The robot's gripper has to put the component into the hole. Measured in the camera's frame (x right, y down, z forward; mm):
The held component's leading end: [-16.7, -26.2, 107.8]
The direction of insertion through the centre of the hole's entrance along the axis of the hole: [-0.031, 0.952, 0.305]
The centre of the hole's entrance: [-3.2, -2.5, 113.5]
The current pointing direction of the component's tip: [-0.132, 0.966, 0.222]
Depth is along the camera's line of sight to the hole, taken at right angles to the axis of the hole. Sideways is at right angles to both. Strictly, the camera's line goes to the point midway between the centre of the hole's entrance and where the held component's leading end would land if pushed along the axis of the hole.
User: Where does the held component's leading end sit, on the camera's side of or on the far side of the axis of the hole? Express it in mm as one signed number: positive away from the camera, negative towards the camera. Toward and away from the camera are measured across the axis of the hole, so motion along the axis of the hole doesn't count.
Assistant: 2.9

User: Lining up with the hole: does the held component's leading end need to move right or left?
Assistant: right

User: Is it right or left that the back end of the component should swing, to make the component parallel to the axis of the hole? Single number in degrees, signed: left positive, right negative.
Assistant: 6

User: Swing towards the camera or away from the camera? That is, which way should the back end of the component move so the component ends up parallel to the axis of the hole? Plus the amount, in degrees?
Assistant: towards, 4°
